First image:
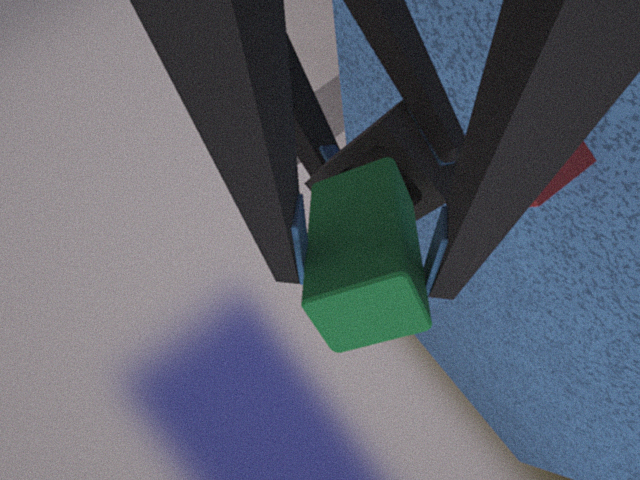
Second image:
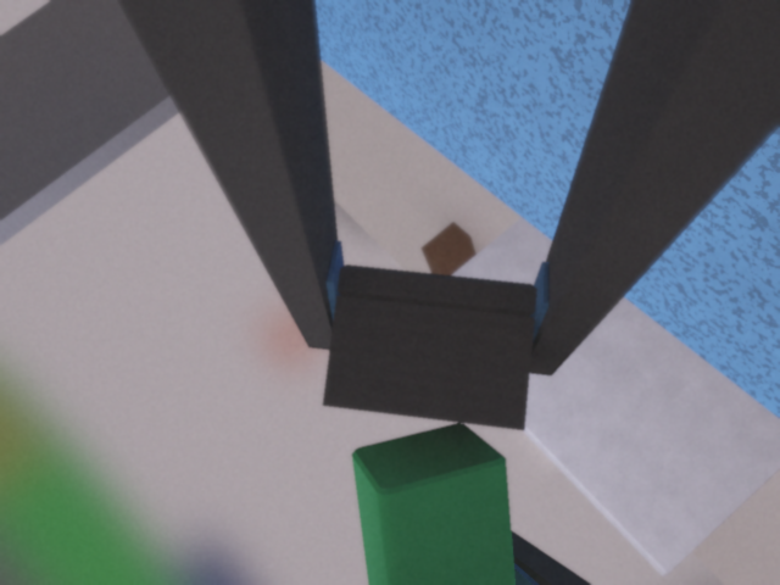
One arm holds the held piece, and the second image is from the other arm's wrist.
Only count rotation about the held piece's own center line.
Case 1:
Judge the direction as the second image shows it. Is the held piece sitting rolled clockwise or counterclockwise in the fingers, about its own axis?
Clockwise
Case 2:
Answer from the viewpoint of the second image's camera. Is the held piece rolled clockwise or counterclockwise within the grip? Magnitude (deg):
25° clockwise
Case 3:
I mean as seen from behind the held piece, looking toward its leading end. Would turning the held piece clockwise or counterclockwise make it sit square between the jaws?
Clockwise
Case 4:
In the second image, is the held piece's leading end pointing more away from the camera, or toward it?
Toward
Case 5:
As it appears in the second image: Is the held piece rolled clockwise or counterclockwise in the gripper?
Clockwise
